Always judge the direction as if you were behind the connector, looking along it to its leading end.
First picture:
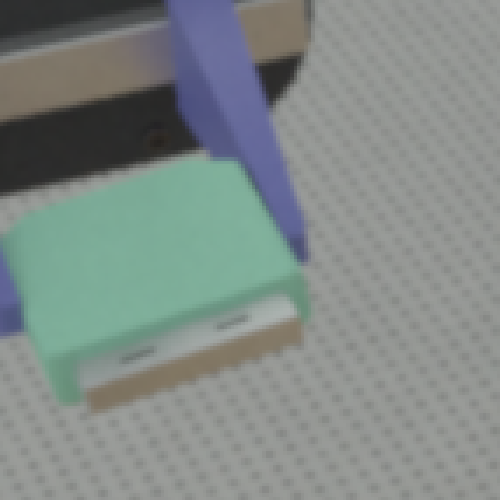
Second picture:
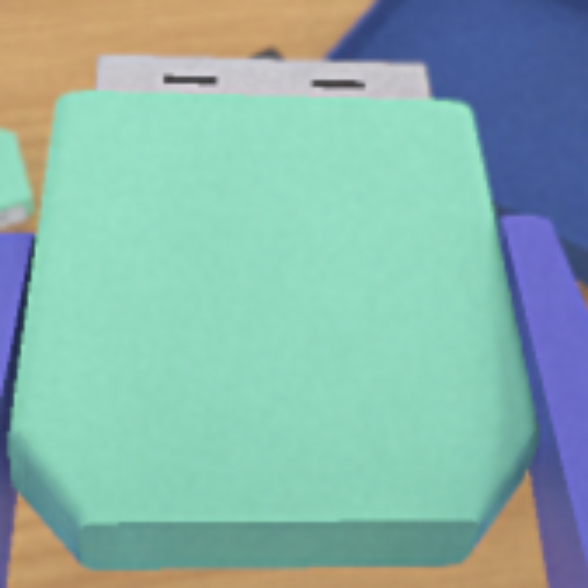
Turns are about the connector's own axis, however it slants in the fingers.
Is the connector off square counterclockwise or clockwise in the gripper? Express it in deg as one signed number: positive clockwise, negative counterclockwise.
+6
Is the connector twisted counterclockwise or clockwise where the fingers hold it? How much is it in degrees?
6 degrees clockwise
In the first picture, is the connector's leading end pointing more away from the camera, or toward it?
toward
